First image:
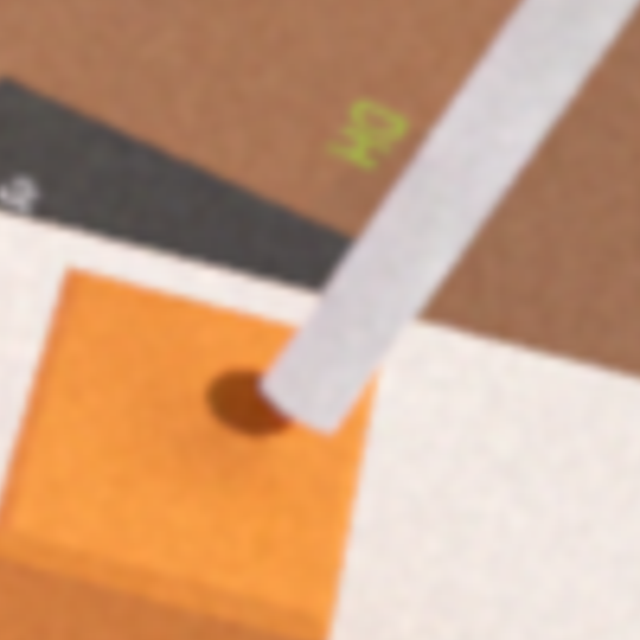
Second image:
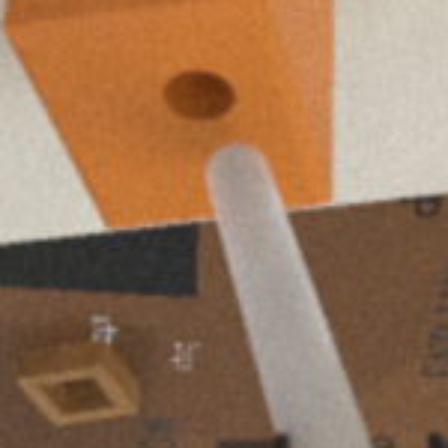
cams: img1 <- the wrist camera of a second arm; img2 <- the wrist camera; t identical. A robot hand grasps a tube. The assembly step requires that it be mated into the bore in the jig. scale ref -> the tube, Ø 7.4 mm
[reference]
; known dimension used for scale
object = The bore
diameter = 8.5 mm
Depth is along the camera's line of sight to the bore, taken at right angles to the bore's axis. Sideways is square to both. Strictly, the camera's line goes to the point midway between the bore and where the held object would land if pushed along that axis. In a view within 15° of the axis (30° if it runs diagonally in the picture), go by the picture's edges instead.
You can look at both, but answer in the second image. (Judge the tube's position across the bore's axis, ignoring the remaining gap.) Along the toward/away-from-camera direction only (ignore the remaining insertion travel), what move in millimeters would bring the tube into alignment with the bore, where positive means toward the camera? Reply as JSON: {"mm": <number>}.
{"mm": 4.9}
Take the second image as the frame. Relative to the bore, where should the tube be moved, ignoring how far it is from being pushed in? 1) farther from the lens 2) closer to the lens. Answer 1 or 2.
2
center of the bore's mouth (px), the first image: [251, 402]
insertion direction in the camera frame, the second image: [0.00, -0.84, 0.54]
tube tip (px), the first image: [298, 405]
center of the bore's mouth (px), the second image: [199, 96]
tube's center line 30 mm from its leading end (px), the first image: [509, 103]
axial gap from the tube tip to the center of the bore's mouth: 7.1 mm
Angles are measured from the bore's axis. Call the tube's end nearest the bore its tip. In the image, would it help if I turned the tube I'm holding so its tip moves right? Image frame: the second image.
Yes
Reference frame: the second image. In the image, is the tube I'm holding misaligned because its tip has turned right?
No
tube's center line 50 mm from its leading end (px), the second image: [307, 391]
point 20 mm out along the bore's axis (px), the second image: [189, 233]
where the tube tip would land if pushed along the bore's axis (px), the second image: [239, 127]
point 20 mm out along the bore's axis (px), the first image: [314, 238]
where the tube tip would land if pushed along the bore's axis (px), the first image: [276, 460]
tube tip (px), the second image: [236, 173]
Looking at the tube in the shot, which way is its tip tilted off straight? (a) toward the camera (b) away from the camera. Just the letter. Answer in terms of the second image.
b
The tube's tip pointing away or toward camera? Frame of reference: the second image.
away
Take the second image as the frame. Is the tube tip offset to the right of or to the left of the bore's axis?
right
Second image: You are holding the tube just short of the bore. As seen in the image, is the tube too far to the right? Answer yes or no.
Yes
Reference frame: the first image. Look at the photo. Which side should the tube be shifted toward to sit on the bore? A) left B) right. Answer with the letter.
A
